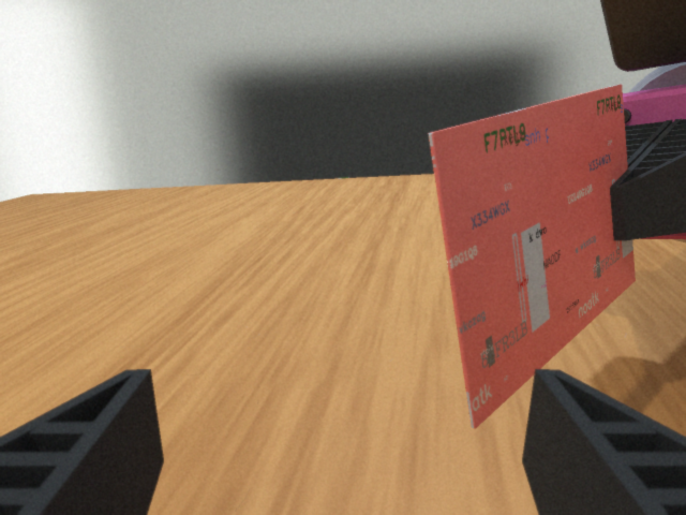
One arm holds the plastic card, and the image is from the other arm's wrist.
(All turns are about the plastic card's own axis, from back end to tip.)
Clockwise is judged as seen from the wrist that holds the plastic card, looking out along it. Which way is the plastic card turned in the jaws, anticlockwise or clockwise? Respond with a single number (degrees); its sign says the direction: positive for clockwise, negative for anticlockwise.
0
